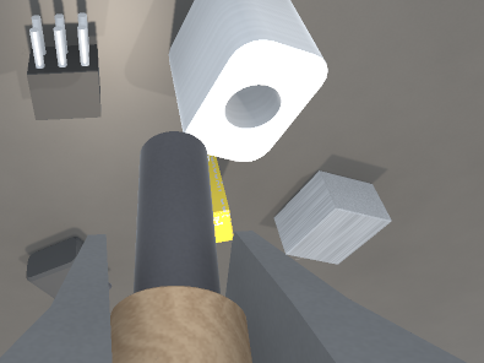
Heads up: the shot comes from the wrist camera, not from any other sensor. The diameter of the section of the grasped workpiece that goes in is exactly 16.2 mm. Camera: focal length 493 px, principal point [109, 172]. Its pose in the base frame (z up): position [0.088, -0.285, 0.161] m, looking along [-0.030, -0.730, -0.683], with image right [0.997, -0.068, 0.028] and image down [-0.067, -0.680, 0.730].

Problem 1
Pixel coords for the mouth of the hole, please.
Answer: [253, 108]
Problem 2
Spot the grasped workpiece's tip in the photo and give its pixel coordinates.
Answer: [173, 156]
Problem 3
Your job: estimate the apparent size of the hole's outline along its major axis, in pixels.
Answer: 58 px
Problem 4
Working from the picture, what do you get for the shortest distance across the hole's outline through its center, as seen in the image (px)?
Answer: 41 px
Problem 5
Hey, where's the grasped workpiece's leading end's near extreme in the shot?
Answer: [164, 132]
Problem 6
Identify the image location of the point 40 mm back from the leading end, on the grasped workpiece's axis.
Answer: [176, 305]
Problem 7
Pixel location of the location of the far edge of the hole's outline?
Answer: [256, 127]
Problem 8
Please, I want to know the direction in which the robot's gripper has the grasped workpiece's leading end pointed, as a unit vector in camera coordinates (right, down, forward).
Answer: [0.08, -0.71, 0.70]
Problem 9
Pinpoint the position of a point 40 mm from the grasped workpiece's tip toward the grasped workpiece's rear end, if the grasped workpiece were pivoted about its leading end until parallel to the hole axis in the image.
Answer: [198, 309]
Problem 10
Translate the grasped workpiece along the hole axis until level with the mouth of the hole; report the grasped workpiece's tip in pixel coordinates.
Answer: [160, 81]
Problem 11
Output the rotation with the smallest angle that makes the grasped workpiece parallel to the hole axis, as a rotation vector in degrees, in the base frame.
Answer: [2, 6, 0]
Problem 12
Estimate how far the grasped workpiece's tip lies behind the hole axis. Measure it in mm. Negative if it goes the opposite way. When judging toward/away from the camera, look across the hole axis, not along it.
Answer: -20
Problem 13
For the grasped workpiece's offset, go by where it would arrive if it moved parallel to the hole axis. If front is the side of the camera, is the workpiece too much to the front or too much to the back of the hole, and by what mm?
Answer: Too much to the front, 20 mm.
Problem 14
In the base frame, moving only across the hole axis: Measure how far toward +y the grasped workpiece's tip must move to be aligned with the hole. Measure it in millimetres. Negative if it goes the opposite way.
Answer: -12
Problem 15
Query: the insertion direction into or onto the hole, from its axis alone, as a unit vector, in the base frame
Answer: [0.00, 0.00, -1.00]
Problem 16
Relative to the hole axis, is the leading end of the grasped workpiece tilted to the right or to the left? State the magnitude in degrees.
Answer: right, 5°
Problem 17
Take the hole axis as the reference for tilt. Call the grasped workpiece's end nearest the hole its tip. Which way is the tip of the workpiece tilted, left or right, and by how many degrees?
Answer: Right, 5 degrees
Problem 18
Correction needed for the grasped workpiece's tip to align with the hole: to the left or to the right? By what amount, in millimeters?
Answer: right, 23 mm
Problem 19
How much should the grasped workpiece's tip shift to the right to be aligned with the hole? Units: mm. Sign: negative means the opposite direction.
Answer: 23
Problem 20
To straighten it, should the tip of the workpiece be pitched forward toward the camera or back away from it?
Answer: The tip should be pitched forward toward the camera.
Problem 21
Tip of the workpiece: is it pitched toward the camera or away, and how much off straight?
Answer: Away, 4°
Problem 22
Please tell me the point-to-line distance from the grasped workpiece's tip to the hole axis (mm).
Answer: 30 mm
